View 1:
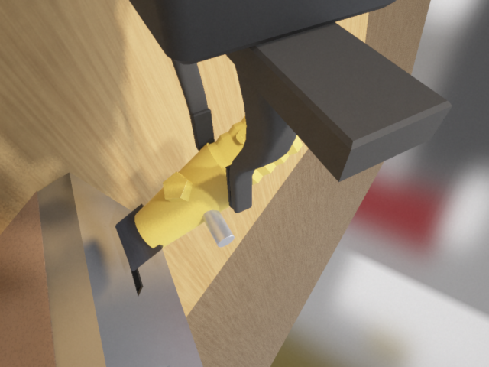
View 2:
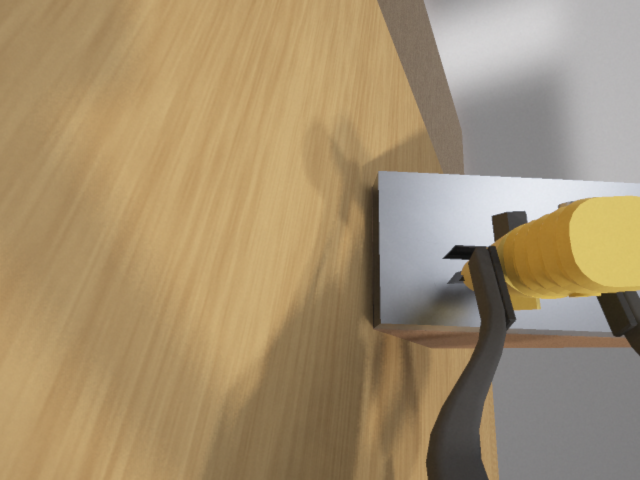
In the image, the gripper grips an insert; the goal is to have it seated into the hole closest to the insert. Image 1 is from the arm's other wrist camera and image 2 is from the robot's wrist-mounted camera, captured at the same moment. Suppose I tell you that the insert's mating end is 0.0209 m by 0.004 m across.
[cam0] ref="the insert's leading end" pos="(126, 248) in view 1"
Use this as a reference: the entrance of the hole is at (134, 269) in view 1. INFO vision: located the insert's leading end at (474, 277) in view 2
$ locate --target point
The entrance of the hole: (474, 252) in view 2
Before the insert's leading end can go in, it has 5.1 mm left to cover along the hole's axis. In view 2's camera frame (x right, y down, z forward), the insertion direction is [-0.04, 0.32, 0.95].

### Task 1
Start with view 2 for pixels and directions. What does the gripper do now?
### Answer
Swing the insert's rear end 3 degrees right and 8 degrees toward the top of the picture, pivoting on its leading end. Roll it 4 degrees clockwise, as seen from its rear end. Move the insert 3.5 mm right and 10.8 mm toward the top of the picture. Then guide it straight in.
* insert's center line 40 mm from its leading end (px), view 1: (208, 183)
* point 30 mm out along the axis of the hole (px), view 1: (198, 230)
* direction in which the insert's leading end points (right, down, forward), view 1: [-0.78, 0.61, 0.13]
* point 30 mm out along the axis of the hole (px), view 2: (512, 224)
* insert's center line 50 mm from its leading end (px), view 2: (550, 258)
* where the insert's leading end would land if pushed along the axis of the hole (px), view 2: (468, 280)
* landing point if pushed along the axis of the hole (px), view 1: (115, 255)
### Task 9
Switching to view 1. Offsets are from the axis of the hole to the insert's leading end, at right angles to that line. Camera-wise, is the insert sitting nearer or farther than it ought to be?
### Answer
nearer
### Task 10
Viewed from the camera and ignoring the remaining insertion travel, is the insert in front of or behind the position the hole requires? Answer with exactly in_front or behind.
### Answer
in_front
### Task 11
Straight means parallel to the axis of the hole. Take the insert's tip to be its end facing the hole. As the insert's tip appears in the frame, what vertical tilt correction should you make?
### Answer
Tip tilted up
